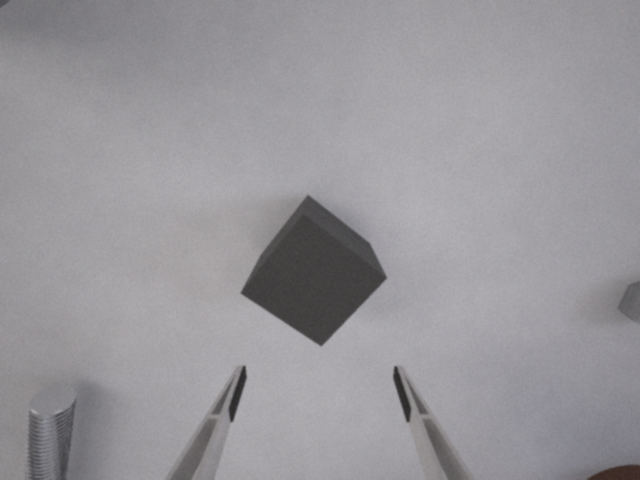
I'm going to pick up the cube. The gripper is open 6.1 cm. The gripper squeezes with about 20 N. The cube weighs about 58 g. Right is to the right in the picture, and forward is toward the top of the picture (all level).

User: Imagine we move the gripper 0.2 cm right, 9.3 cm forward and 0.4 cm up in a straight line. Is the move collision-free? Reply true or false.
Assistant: true
